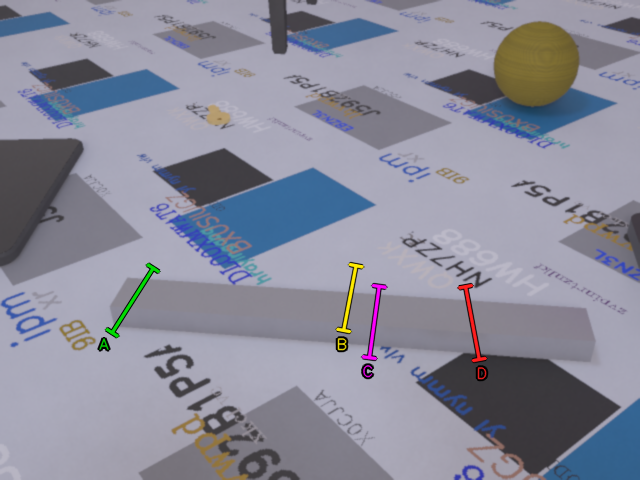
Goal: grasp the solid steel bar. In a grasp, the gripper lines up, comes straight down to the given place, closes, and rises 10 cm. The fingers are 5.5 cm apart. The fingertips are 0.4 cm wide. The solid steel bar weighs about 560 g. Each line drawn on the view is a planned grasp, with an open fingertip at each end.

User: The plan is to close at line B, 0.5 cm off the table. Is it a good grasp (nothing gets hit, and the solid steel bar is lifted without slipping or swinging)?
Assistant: No
